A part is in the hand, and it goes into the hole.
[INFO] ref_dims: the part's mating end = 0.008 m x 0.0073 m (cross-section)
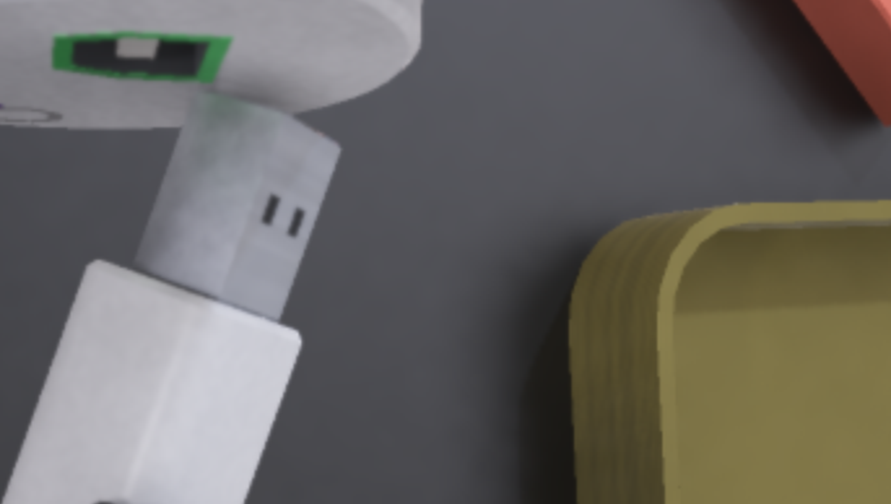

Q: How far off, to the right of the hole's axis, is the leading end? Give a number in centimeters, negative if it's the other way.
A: 0.77
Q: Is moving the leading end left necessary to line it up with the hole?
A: yes
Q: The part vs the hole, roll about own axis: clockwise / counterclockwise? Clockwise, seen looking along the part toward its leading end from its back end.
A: counterclockwise
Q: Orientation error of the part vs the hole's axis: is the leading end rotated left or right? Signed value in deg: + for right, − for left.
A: 19
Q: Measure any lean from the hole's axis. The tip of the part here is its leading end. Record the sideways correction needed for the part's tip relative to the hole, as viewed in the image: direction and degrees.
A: Left, 19°
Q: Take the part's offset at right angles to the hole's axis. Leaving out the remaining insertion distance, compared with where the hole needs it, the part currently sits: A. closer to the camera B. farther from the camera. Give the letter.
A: B
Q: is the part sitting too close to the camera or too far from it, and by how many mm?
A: too far from the camera, 7.5 mm
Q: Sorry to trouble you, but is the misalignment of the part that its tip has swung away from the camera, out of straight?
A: No
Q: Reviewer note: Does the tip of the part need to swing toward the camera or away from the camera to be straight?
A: The tip needs to swing 6° away from the camera.
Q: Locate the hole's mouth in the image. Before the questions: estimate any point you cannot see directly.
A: (137, 56)
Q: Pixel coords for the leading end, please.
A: (266, 113)
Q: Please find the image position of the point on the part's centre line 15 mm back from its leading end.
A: (183, 341)
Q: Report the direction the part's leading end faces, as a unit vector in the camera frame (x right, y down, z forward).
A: [0.34, -0.94, -0.04]
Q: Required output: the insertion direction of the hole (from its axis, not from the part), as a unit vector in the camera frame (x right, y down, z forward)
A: [0.02, -1.00, 0.06]
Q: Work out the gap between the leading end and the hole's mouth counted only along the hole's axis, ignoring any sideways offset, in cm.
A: 0.15
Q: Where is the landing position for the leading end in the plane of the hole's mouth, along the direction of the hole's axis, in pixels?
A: (266, 90)
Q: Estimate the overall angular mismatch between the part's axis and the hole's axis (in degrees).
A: 20
